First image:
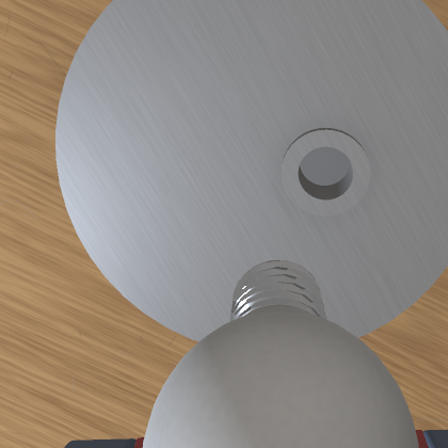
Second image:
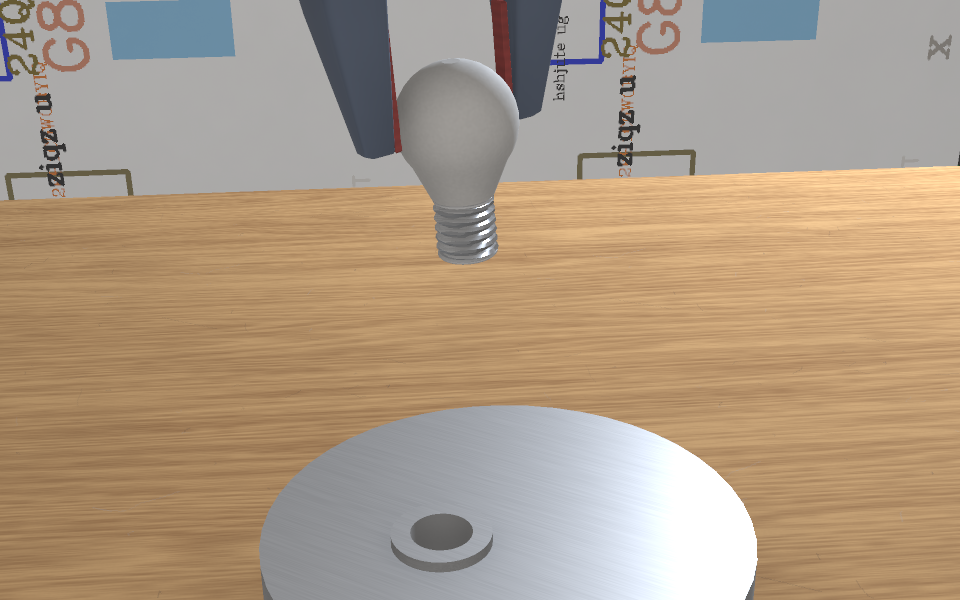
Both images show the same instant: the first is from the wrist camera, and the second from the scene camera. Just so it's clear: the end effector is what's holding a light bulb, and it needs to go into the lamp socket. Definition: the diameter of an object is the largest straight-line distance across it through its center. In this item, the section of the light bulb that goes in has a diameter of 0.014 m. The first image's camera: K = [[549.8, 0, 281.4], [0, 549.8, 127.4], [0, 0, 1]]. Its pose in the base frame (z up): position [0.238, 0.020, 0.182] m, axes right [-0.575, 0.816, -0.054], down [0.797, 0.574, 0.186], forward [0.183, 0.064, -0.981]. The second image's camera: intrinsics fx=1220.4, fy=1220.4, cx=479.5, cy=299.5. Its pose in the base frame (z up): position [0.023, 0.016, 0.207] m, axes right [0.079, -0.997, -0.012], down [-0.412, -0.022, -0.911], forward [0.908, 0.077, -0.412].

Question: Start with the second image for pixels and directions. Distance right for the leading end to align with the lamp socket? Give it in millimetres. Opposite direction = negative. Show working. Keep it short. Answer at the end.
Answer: Leading end at (468, 252), lamp socket at (441, 531)
Gap along the axis ≈ 71.3 mm
Pushed straight in, it lands at (472, 519)
Its miss has a component of 31.3 px right
Scale that way ≈ 4.07 px/mm
Offset = 31.3 / 4.07 = 7.7 mm
So: -7.7
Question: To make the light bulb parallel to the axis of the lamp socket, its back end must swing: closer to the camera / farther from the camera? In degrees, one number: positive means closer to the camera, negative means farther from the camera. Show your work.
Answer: Leading end at (468, 252)
30 mm back along its center line: (456, 124)
If it were straight, that would be at (465, 122)
The difference has a component of 1.1 px closer to the camera
At about 1.31 px/mm, that's 1.1 / 1.31 = 0.8 mm
Its back end leans asin(0.8 / 30) = 2° that way, so its leading end points farther from the camera
So: -2
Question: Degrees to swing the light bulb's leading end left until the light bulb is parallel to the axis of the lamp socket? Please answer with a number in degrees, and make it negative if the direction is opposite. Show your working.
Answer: Leading end at (468, 252)
30 mm back along its center line: (456, 124)
If it were straight, that would be at (465, 122)
The difference has a component of 9.5 px left
At about 4.69 px/mm, that's 9.5 / 4.69 = 2.0 mm
Its back end leans asin(2.0 / 30) = 4° that way, so its leading end points right
So: 4
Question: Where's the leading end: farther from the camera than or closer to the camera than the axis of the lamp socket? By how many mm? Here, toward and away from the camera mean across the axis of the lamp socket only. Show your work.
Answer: The second image: leading end at (468, 252), lamp socket at (441, 531)
The first image: leading end at (277, 299), lamp socket at (325, 173)
Let g be the gap along the axis, d the offset away from the second image's camera, and s the offset to the right in the second image
s ≈ 7.7 mm
In the second image it looks 61.0 mm out along the axis: 0.82 g + 0.57 d - 0.01 s = 61.0
In the first image it looks 18.6 mm out along the axis: 0.27 g + 0.79 d - 0.55 s = 18.6
Solving: g = 71.3 mm, d = 4.5 mm
So: 4.5 mm farther
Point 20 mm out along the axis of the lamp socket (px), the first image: (327, 195)
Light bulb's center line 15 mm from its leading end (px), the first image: (278, 359)
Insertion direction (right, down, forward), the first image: [0.05, -0.19, 0.98]
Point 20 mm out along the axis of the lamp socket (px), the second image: (439, 461)
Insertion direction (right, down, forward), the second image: [0.01, 0.91, 0.41]
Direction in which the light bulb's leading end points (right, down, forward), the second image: [0.08, 0.90, 0.44]
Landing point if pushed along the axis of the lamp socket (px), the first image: (293, 174)
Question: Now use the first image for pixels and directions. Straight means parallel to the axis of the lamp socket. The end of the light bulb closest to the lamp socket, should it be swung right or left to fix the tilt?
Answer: It should be swung right.
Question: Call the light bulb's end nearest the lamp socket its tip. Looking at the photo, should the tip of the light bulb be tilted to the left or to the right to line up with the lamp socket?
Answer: To the right.
